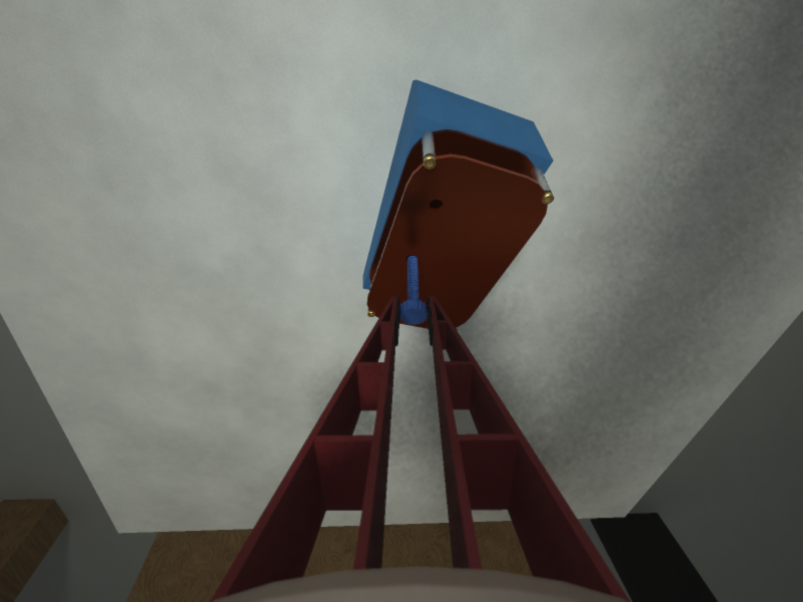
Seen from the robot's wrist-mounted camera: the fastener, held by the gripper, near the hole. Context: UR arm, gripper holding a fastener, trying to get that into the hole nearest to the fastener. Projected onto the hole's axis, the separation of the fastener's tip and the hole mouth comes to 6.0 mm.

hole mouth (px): [412, 259]
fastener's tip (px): [412, 259]
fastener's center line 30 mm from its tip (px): [413, 305]
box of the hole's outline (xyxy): [406, 254, 418, 263]
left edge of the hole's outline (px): [406, 259]
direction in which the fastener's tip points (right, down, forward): [0.00, -0.78, 0.63]
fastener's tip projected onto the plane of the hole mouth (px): [412, 250]
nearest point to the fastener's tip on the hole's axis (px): [412, 267]
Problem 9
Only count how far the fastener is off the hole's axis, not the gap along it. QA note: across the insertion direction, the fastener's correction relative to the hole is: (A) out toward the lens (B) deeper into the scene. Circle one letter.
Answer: B
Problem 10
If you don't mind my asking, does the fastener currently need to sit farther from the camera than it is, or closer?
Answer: farther
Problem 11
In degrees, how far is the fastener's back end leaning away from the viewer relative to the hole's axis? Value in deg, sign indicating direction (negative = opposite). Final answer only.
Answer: 0.0
